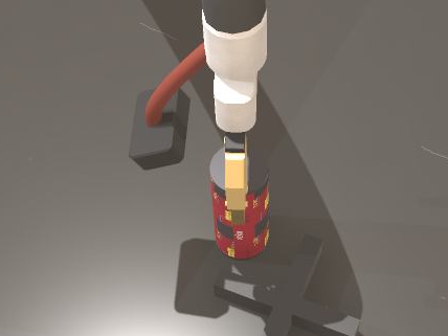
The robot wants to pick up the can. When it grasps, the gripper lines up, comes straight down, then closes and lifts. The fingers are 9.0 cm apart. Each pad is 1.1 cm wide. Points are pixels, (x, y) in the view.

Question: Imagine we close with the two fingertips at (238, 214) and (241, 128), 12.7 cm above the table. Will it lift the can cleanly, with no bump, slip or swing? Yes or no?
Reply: Yes
